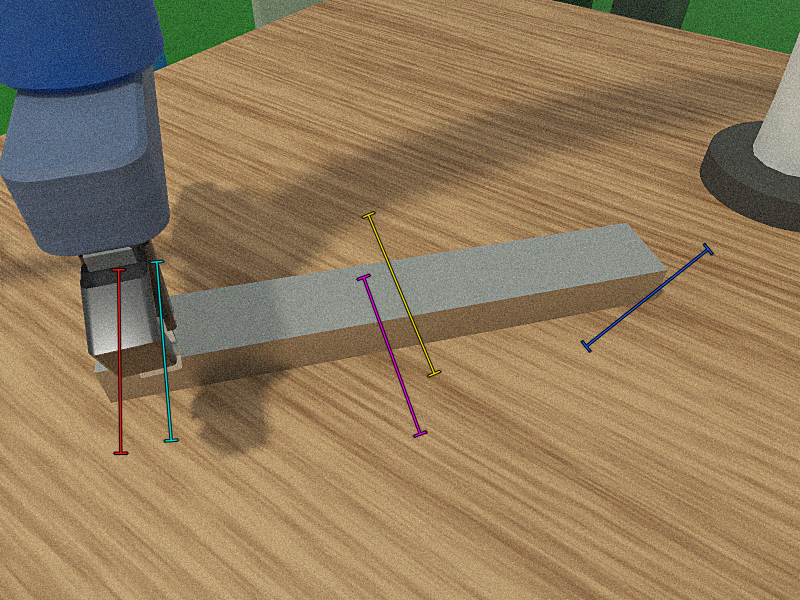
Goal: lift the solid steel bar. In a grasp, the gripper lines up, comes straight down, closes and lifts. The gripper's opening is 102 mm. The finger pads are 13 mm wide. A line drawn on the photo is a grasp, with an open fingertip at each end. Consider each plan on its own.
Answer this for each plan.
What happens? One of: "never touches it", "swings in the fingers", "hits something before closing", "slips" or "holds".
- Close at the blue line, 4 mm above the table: slips
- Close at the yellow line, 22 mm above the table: never touches it
